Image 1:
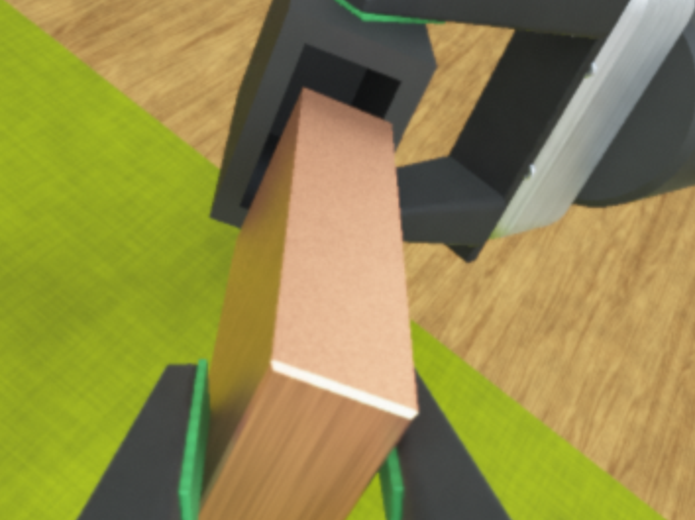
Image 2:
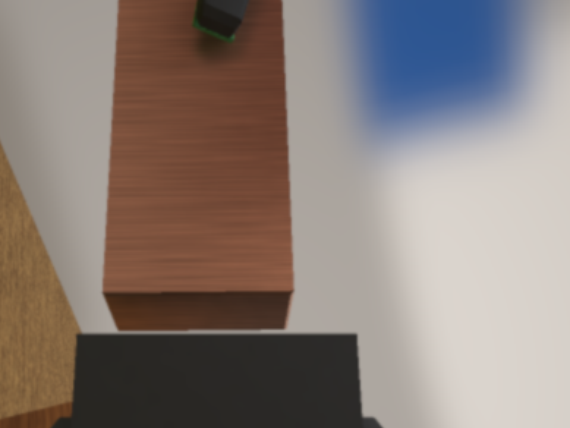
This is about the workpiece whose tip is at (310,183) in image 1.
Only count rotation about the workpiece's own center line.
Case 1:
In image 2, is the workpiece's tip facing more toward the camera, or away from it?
Toward

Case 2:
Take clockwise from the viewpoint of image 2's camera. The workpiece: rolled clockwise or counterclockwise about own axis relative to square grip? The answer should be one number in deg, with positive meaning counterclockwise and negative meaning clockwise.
23

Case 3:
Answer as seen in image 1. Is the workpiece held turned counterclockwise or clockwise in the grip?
Clockwise

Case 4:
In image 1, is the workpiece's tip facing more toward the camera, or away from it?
Away

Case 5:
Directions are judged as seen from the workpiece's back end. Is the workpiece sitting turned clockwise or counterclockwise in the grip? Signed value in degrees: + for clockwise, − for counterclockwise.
23

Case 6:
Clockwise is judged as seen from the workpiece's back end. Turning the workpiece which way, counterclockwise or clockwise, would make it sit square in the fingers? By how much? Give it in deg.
23° counterclockwise
